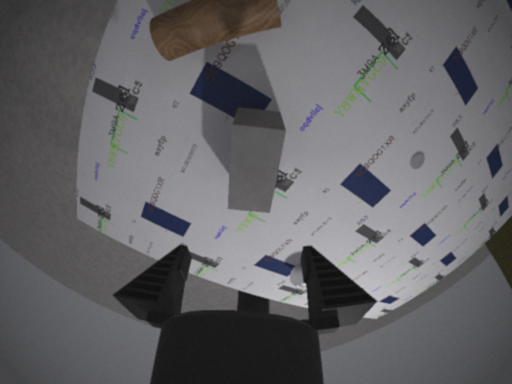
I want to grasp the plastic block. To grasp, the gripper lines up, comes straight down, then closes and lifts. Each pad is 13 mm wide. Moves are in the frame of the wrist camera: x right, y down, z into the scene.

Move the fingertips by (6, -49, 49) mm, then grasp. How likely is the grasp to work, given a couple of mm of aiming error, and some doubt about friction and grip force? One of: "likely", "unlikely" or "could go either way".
could go either way

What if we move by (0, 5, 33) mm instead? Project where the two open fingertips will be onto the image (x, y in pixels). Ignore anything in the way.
(202, 246) and (292, 247)

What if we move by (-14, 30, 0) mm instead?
(172, 293) and (276, 298)

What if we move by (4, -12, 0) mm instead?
(195, 232) and (309, 232)

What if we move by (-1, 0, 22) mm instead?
(197, 243) and (293, 244)
